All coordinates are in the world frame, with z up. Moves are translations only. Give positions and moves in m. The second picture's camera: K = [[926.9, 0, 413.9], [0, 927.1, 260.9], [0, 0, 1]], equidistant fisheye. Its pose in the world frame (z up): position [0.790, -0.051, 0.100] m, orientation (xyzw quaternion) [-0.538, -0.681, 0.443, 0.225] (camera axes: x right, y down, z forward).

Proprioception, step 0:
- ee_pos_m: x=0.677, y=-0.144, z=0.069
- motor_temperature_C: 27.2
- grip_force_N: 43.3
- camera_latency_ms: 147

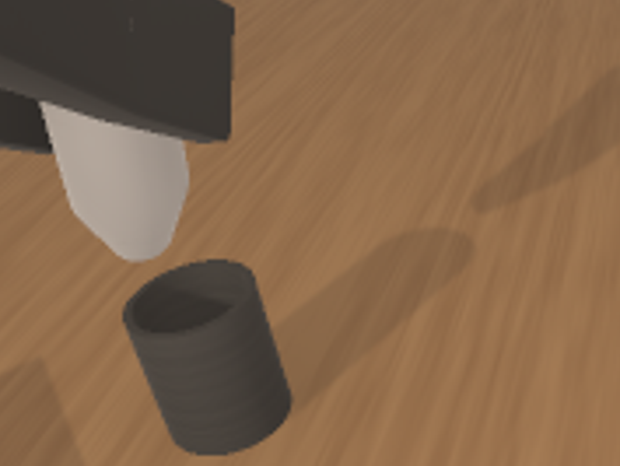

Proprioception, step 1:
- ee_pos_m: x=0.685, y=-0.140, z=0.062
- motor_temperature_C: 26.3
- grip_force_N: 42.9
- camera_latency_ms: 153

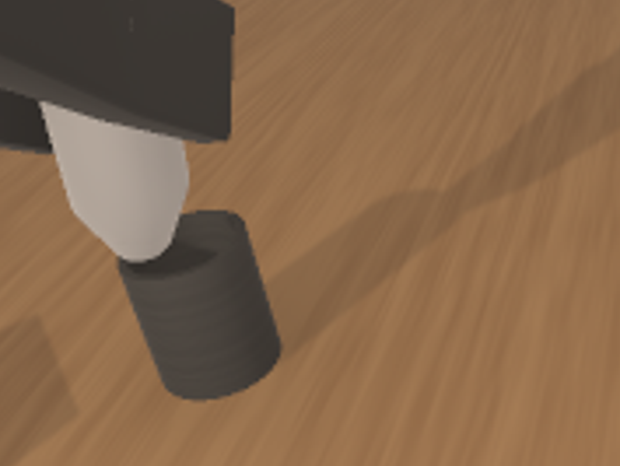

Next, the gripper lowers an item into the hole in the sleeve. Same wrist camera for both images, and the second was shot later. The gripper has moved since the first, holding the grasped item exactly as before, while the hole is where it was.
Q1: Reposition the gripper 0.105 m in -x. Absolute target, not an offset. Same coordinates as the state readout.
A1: x=0.580, y=-0.140, z=0.062

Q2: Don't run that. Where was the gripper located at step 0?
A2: x=0.677, y=-0.144, z=0.069

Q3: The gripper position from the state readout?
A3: x=0.685, y=-0.140, z=0.062
